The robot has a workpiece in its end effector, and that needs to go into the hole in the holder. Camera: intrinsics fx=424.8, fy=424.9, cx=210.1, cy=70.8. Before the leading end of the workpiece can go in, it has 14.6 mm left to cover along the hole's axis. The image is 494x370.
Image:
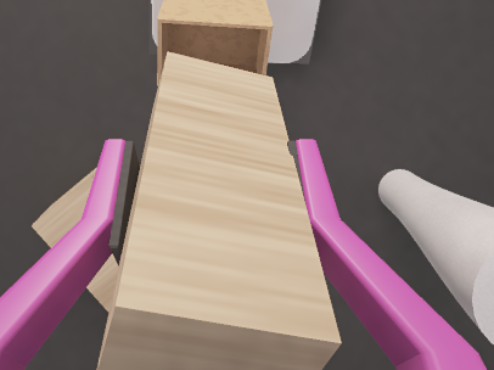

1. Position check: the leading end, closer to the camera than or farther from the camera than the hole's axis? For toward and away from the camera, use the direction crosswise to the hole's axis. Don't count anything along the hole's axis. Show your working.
Leading end at (211, 93), hole at (212, 57)
Gap along the axis ≈ 14.6 mm
Pushed straight in, it lands at (211, 72)
Its miss has a component of 14.6 px farther from the camera
Scale that way ≈ 2.52 px/mm
Offset = 14.6 / 2.52 = 5.8 mm
Final answer: Farther
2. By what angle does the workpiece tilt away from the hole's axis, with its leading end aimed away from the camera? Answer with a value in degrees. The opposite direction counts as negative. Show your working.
If it were straight, the workpiece would be seen about 32° from end-on
It's seen about 32° from end-on
Its tail end leans 32 - 32 = 0°
Final answer: 0
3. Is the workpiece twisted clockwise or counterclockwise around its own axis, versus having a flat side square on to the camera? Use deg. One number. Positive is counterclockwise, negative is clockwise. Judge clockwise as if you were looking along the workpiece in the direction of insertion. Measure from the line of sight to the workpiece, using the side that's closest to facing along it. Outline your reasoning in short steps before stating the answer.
Across its leading end, its midline runs from (159, 81) to (261, 105)
Square to the camera, that would run from (158, 93) to (264, 93)
So it's rolled about 16° clockwise
Final answer: -16
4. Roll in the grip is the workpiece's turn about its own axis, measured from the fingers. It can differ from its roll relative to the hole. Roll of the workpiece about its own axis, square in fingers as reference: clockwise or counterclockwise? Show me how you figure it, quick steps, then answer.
Across its leading end, its midline runs from (159, 81) to (261, 105)
Square in the fingers, that would run from (158, 93) to (264, 93)
So it's rolled about 16° clockwise
Final answer: Clockwise
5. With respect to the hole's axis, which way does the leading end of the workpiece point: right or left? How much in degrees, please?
Left, 1°
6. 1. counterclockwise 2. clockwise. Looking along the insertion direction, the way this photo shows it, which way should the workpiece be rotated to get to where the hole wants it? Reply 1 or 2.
1
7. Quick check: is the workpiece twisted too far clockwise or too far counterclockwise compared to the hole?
clockwise
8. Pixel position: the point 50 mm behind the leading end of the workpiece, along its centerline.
(211, 212)
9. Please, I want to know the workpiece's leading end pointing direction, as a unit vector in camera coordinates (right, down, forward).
[0.00, -0.48, 0.88]
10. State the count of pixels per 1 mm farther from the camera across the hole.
2.6
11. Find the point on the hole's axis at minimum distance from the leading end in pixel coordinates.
(212, 78)
